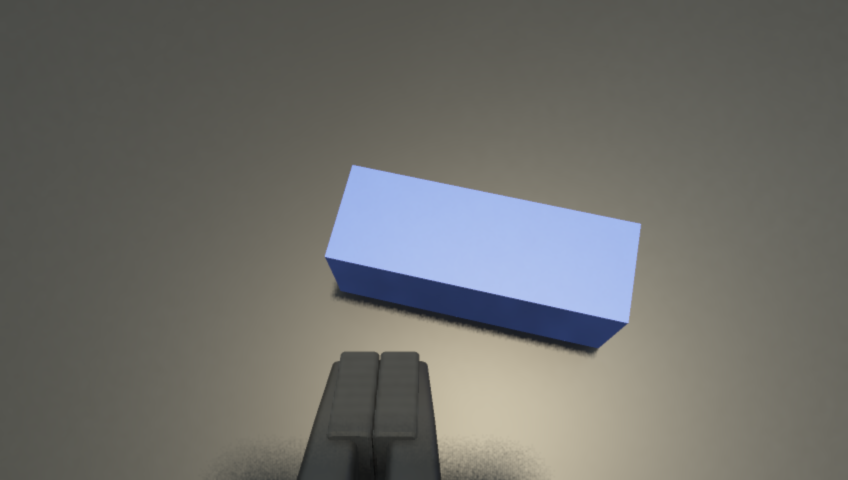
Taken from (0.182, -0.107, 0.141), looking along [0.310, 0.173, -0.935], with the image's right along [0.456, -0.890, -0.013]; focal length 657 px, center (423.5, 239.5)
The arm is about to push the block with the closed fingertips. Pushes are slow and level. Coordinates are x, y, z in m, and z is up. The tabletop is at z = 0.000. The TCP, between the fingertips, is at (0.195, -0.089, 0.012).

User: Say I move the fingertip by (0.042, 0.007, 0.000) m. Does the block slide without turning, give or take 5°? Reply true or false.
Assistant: false
